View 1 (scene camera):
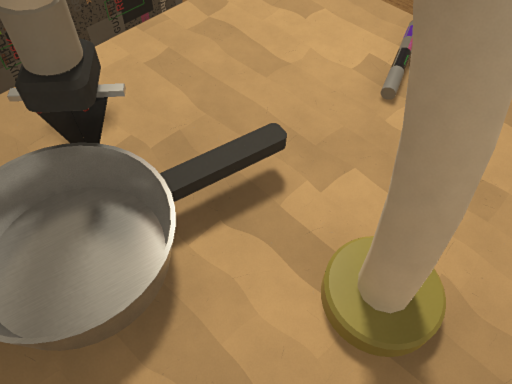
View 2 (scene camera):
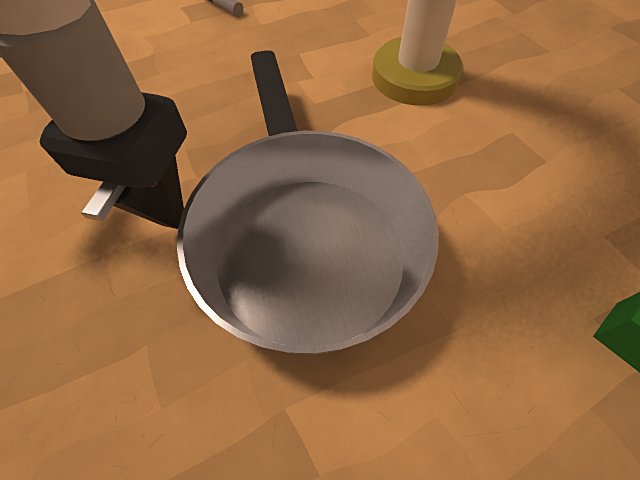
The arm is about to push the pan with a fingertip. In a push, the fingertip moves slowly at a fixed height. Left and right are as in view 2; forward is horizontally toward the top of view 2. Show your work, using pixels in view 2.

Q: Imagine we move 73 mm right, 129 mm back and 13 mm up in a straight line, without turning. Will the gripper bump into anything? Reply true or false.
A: Path of the gripper's tip: (174, 221) to (249, 403)
Height above the table: 11 mm to 24 mm
After 27 mm, a finger hits the pan at (189, 198).
Answer: true
